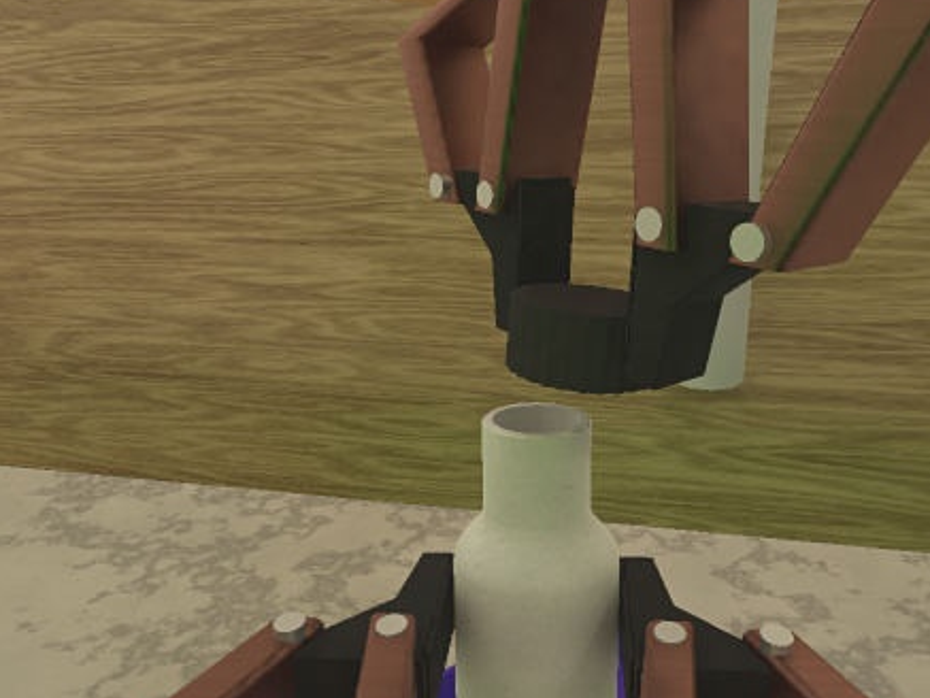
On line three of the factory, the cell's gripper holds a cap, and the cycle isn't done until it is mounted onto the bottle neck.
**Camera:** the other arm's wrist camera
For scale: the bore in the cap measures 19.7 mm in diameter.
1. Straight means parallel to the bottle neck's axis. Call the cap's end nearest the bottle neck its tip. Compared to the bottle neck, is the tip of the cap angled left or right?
Left.
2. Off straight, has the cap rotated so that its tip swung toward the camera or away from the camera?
Away from the camera
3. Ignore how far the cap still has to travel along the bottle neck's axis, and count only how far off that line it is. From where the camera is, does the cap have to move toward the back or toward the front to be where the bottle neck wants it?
back
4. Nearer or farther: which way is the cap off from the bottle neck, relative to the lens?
Nearer
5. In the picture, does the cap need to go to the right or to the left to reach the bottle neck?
It needs to go to the left.
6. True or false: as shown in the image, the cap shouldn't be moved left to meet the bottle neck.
False
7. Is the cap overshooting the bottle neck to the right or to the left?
right
